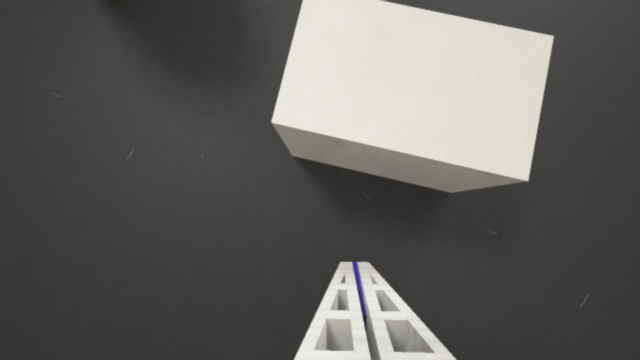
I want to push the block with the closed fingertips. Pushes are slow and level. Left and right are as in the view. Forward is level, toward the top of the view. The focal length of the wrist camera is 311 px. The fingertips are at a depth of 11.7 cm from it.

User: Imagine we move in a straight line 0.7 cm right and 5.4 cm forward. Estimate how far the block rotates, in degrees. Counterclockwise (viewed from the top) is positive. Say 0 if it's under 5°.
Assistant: -6
